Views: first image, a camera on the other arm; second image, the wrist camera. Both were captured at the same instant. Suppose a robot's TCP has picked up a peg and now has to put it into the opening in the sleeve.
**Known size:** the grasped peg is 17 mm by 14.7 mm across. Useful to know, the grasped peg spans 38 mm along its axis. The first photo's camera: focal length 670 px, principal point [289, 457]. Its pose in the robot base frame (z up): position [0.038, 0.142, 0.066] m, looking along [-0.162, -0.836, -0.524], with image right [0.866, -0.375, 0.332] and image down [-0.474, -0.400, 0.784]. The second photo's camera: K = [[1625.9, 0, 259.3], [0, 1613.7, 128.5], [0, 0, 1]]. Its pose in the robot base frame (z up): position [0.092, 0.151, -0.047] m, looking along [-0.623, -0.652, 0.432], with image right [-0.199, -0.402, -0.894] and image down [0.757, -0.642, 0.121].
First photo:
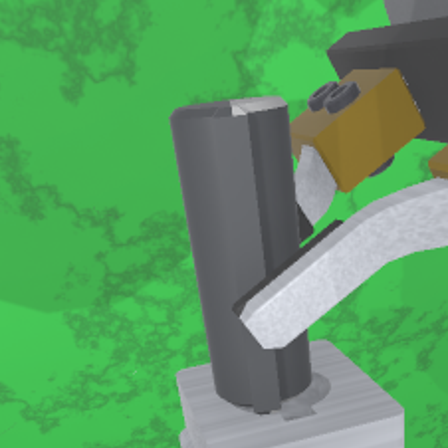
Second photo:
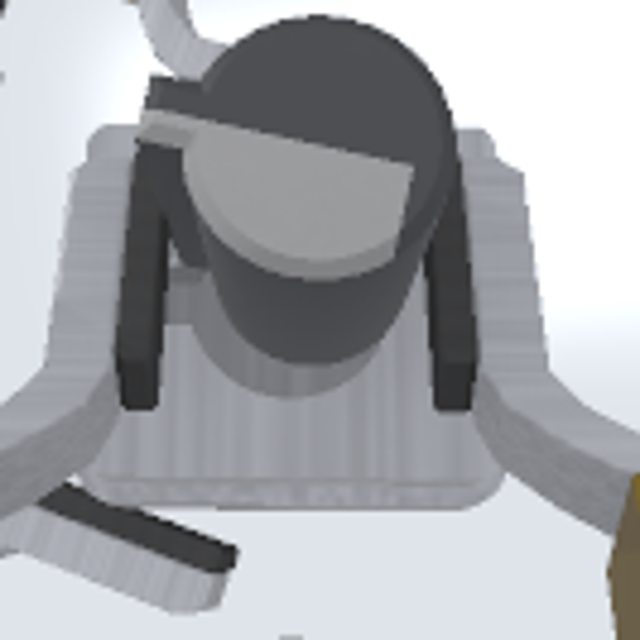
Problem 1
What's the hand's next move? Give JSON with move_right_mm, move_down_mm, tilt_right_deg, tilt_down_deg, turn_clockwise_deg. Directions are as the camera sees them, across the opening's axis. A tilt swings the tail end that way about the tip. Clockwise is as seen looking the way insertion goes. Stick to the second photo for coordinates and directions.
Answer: {"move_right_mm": -1.6, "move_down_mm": 1.9, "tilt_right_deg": 0, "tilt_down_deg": 0, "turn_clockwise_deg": -13}
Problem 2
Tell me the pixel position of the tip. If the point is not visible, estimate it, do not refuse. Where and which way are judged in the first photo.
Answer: [264, 387]
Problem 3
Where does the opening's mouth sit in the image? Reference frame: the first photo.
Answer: [279, 389]
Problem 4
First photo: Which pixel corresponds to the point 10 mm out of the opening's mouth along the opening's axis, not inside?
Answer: [272, 326]
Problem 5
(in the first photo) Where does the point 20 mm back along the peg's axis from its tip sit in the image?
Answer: [247, 254]
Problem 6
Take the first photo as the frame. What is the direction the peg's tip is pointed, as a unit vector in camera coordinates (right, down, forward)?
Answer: [0.10, 0.85, 0.52]
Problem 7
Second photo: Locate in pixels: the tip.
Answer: [311, 270]
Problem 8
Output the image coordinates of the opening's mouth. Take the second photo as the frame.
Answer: [290, 296]
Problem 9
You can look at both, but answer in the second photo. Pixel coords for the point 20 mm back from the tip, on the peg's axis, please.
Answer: [315, 214]
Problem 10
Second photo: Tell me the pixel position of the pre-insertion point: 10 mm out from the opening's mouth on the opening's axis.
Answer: [289, 272]
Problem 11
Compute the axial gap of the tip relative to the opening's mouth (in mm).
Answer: 0.2
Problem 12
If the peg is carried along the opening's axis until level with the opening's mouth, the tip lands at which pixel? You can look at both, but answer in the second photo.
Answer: [311, 271]
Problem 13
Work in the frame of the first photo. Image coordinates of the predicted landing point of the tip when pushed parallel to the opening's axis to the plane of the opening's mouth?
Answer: [264, 388]
